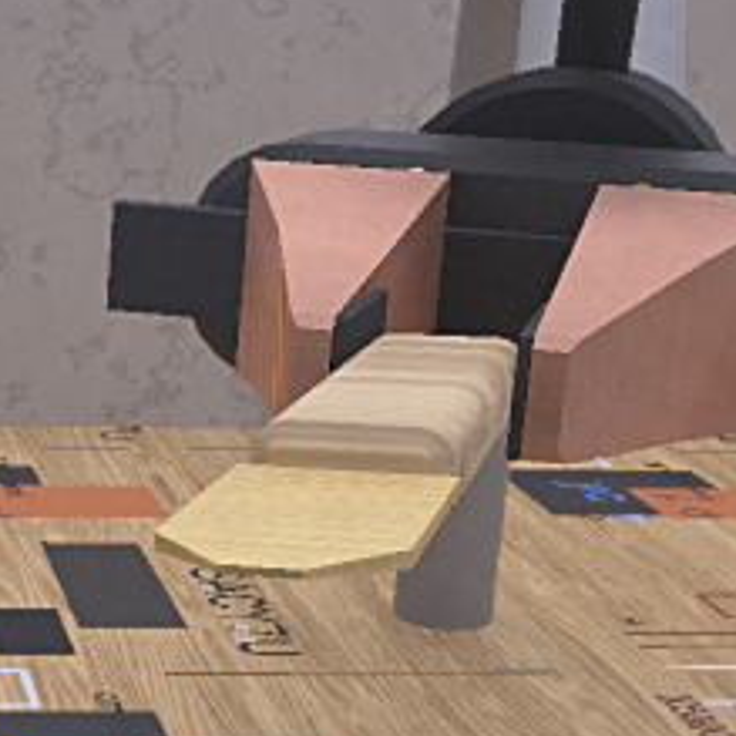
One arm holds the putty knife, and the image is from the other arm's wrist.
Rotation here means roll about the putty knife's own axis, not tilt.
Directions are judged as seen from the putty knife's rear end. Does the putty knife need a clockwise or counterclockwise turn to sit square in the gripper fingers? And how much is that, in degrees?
counterclockwise, 3°
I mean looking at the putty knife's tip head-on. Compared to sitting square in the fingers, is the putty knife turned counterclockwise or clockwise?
counterclockwise
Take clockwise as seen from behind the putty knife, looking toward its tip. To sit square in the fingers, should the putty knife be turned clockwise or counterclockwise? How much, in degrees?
counterclockwise, 3°
